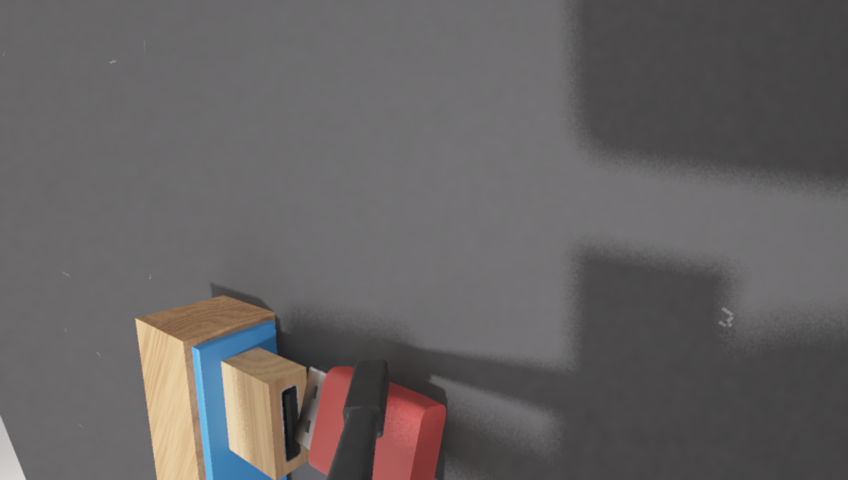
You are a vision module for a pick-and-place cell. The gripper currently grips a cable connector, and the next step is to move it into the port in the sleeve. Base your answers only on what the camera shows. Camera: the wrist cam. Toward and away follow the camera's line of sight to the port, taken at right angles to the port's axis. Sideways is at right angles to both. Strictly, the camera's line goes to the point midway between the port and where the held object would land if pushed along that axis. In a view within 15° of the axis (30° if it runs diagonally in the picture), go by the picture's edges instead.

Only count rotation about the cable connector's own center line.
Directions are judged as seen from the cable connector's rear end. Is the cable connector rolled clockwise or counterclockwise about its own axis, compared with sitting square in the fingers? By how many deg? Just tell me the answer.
Clockwise, 24 degrees

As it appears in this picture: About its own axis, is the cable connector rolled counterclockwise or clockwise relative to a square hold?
Clockwise

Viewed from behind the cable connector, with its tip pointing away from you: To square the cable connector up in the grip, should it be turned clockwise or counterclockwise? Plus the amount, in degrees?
Counterclockwise, 24 degrees

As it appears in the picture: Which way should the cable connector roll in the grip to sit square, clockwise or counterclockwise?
Counterclockwise
